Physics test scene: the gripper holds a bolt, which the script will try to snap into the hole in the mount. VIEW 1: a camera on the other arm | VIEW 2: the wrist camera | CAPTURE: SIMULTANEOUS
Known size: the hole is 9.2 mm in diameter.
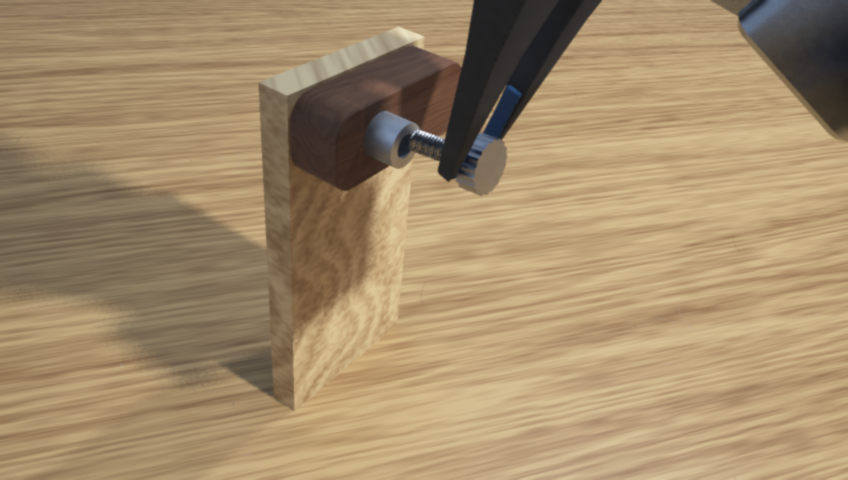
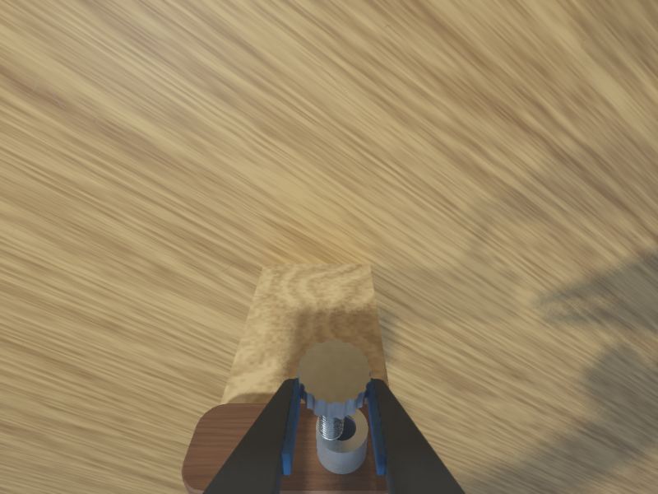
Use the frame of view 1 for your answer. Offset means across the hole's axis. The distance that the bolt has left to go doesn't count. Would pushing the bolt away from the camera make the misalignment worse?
Yes

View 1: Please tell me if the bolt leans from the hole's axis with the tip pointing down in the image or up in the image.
down

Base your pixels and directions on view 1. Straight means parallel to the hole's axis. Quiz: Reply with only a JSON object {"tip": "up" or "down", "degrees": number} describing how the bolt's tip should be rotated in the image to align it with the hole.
{"tip": "up", "degrees": 4}

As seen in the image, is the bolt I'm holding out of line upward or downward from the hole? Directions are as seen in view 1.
upward

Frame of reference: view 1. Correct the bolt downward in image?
Yes

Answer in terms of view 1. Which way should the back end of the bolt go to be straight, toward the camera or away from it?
Away from the camera, by 5°.
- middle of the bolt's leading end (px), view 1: (415, 140)
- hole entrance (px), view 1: (405, 146)
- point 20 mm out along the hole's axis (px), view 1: (453, 168)
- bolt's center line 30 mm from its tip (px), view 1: (487, 166)
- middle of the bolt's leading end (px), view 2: (330, 428)
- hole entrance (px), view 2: (341, 426)
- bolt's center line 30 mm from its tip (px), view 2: (334, 371)
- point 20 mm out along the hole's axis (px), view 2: (342, 385)
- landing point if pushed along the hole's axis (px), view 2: (330, 430)
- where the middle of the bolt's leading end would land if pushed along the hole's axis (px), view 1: (412, 139)
